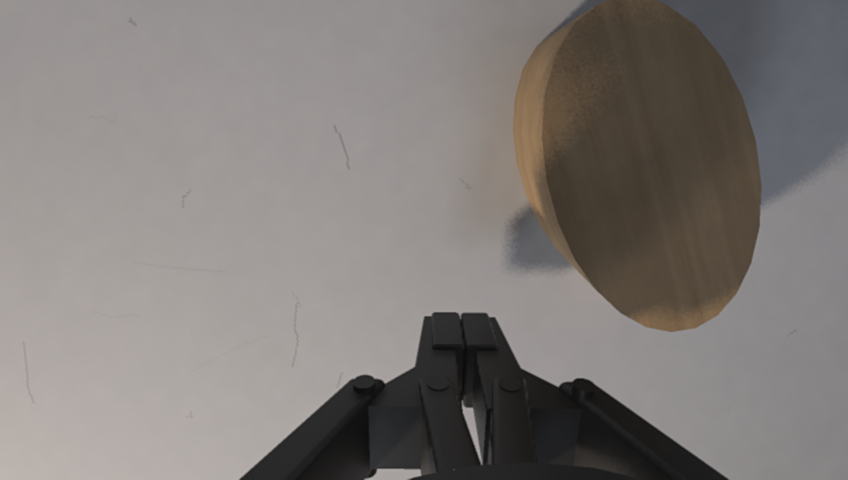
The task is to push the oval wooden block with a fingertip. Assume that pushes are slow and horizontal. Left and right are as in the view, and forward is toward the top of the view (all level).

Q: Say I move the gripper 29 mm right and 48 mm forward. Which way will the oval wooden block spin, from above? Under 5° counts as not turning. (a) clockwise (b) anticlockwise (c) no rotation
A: a

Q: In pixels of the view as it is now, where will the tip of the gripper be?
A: (576, 175)
